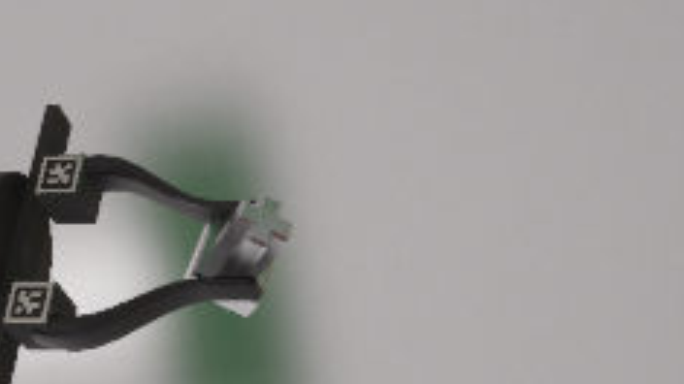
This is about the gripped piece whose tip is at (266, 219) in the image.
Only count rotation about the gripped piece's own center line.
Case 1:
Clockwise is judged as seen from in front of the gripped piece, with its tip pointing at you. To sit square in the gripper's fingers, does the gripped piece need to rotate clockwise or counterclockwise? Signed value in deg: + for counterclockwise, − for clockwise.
11
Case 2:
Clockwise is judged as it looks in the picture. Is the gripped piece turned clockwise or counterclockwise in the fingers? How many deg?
clockwise, 11 degrees
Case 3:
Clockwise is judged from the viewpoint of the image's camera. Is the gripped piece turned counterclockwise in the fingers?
no
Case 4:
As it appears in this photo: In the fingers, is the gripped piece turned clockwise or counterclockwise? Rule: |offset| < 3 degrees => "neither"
clockwise
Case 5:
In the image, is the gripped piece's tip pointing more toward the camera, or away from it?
toward
